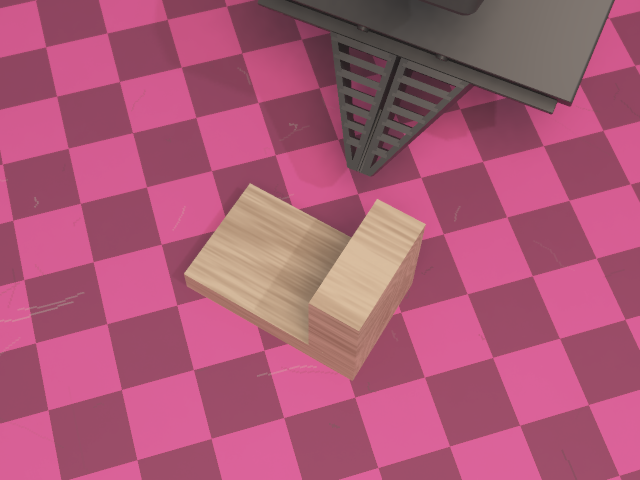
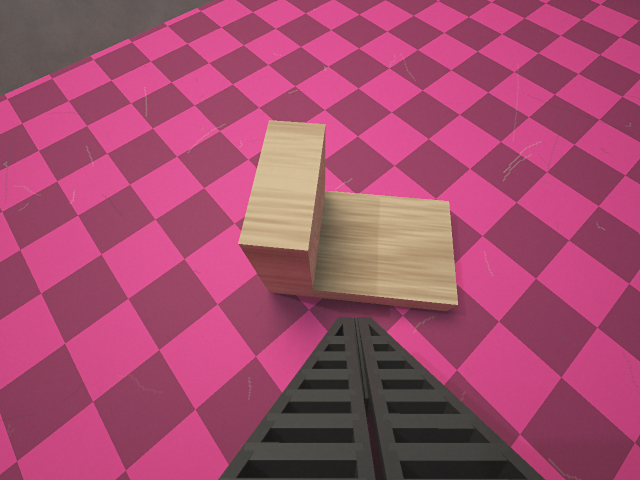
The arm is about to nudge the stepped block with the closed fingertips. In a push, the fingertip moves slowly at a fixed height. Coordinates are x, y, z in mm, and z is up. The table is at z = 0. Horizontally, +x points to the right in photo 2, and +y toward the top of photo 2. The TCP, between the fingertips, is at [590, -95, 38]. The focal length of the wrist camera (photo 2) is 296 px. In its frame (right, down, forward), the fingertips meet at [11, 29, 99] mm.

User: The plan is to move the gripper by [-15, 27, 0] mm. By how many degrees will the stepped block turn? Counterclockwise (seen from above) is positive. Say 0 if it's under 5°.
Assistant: -11

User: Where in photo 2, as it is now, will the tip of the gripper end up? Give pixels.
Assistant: [308, 252]

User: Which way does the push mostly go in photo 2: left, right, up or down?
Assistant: up

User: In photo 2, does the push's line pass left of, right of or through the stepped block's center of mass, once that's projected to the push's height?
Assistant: Left of it
